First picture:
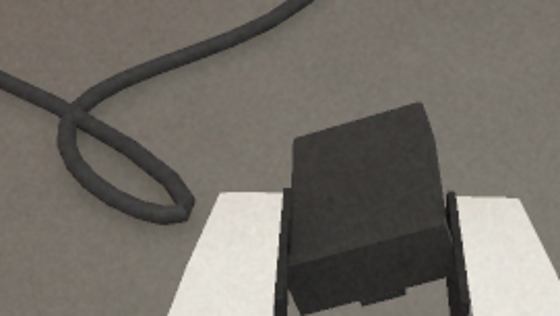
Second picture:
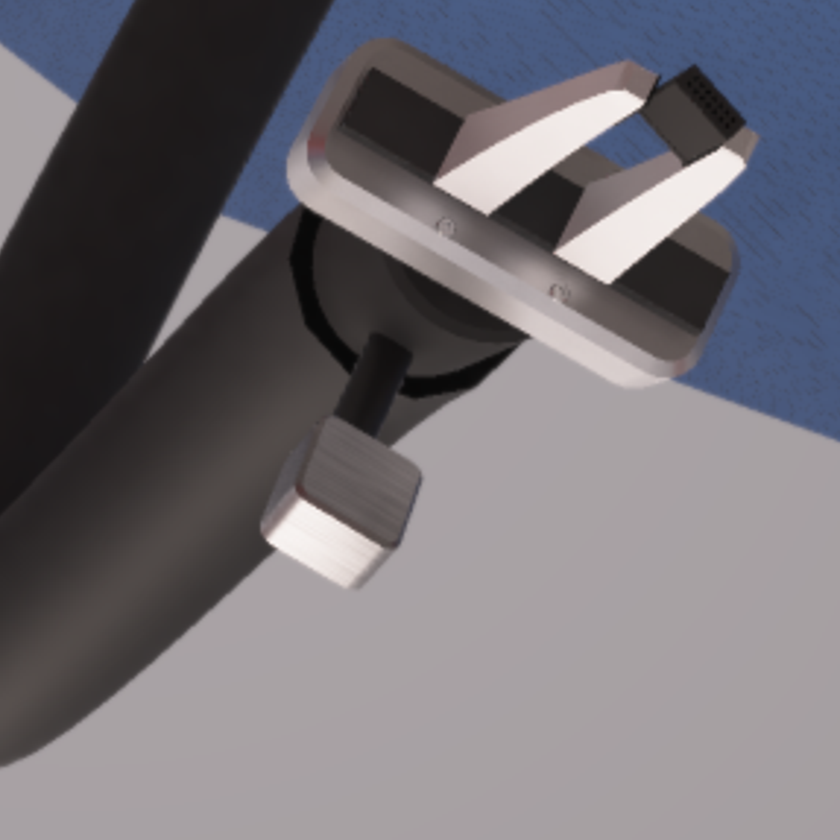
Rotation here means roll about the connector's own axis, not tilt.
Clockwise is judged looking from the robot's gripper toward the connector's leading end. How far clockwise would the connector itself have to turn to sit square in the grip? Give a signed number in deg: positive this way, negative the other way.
20

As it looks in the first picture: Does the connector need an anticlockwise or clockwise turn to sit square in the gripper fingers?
clockwise

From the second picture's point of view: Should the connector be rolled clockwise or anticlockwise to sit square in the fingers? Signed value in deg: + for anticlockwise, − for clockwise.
20
